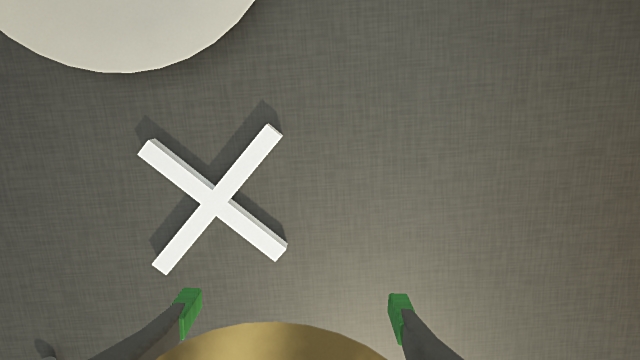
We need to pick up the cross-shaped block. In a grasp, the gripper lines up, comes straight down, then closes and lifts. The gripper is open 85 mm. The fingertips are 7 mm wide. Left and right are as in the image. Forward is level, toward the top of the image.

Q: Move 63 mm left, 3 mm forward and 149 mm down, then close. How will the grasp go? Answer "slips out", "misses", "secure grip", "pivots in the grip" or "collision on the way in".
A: secure grip

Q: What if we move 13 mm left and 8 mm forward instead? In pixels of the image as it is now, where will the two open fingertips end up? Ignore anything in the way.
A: [172, 281] and [359, 286]

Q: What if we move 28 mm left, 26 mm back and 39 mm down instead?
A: [177, 302] and [324, 306]

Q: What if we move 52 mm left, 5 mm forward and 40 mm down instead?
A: [130, 253] and [282, 257]

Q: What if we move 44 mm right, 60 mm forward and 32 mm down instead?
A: [301, 157] and [467, 162]

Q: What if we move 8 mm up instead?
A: [196, 307] and [390, 312]

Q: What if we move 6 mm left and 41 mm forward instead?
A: [183, 212] and [378, 218]

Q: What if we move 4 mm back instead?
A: [202, 306] and [387, 311]

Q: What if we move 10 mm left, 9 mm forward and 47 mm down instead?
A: [208, 239] and [355, 244]
